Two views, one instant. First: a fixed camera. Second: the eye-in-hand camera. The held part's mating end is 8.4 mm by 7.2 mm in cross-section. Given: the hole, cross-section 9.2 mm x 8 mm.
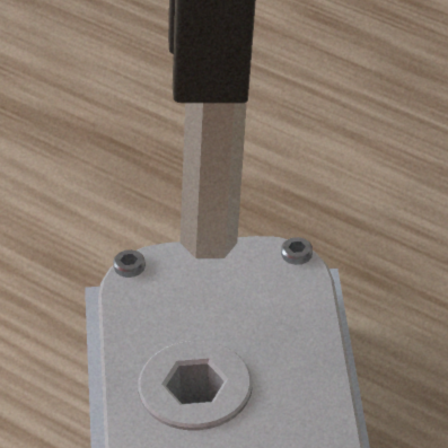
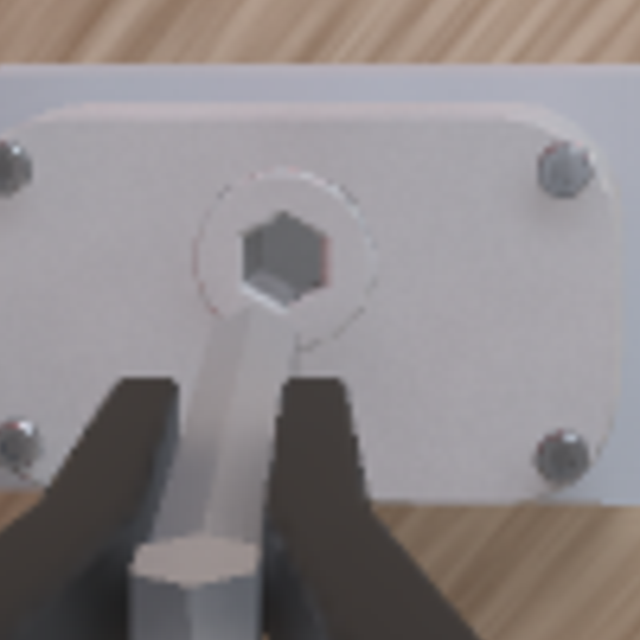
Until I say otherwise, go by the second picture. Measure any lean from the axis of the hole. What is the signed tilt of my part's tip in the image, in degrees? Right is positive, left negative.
-7°

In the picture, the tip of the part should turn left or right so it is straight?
right

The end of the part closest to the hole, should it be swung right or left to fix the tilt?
It should be swung right.

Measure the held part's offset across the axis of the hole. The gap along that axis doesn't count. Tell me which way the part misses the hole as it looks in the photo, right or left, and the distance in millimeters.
Right, 2 millimeters

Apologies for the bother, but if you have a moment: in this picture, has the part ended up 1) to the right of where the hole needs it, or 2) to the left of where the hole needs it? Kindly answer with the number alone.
1

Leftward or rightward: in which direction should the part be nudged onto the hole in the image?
Leftward

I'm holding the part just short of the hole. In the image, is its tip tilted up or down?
Up

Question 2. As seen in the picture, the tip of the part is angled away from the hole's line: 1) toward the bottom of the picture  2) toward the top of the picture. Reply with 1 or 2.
2

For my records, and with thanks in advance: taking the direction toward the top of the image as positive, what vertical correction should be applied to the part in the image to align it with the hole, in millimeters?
+3 mm
